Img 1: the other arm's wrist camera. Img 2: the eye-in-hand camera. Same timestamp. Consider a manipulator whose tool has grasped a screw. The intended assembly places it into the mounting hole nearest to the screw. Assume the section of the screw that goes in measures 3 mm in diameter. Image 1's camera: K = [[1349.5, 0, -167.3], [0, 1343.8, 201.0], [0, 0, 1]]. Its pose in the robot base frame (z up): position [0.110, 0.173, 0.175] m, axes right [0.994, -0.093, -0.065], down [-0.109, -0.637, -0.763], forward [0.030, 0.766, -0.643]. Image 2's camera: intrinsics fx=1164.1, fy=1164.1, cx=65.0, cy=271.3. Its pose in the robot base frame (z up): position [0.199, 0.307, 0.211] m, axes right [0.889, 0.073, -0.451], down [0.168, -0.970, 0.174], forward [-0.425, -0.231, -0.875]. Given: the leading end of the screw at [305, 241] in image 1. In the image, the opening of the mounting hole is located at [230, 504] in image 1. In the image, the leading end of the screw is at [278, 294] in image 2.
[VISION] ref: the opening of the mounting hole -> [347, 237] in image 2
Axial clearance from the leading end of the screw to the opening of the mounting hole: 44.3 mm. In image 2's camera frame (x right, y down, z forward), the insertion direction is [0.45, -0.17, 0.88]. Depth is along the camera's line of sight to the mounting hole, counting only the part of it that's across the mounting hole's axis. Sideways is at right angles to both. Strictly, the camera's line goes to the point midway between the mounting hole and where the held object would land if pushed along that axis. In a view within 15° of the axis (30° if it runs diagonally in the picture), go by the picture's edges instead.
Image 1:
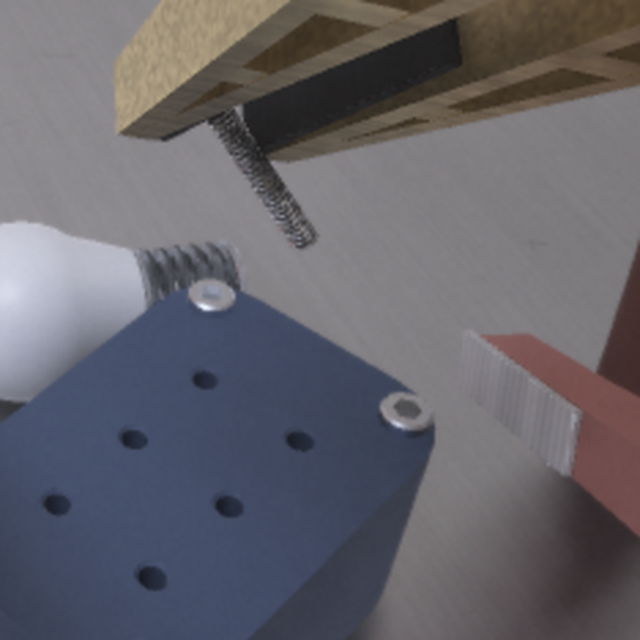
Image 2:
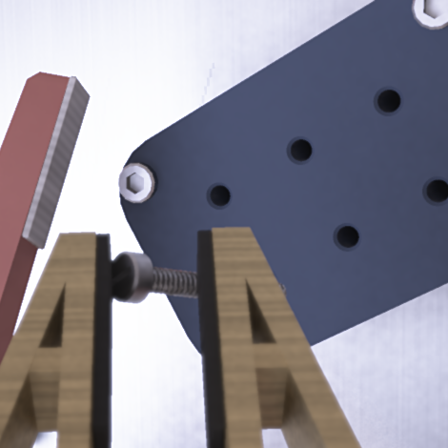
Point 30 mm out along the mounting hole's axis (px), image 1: [263, 338]
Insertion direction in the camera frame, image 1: [0.06, 0.76, 0.64]
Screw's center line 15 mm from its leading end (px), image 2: [180, 283]
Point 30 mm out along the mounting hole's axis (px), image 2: [292, 271]
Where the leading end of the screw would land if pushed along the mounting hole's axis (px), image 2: [362, 239]
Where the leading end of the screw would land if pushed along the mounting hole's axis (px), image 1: [249, 502]

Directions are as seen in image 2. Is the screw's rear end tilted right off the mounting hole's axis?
No

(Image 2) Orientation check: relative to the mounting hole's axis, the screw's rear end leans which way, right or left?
Left

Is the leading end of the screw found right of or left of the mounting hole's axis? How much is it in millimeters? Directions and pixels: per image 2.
2.4 mm right

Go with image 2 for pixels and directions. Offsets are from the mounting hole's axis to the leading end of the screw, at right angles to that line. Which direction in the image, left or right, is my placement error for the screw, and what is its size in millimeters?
Right, 2.4 mm

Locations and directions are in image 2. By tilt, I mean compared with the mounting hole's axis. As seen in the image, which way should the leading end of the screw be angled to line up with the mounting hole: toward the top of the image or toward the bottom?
top

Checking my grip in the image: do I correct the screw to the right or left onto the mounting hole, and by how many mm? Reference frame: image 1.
Left, 2.1 mm

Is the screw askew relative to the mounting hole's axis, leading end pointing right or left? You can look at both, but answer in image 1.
Right
